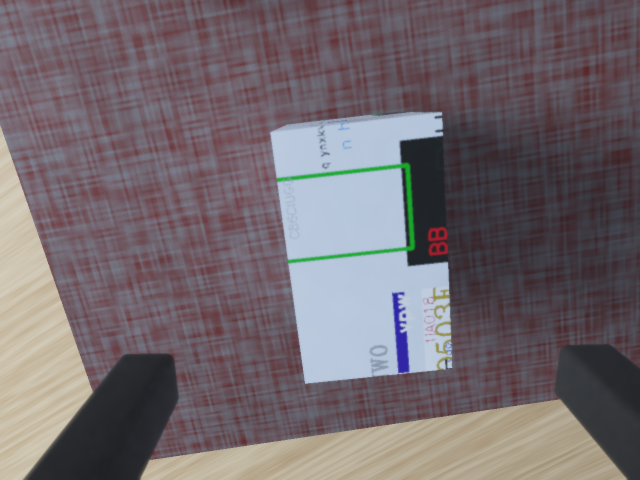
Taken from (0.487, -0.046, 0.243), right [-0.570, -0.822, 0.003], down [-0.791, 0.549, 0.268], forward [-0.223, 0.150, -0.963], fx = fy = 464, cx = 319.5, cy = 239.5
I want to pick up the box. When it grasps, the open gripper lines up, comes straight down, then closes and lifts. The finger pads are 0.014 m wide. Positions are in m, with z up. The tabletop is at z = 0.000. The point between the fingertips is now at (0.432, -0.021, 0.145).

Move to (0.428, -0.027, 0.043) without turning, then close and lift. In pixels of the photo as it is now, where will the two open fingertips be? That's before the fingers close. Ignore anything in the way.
(259, 250) and (457, 246)

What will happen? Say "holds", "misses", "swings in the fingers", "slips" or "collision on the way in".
holds

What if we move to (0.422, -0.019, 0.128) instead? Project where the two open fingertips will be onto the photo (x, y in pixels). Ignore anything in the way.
(213, 372) and (533, 365)

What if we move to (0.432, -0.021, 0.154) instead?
(166, 399) and (574, 390)
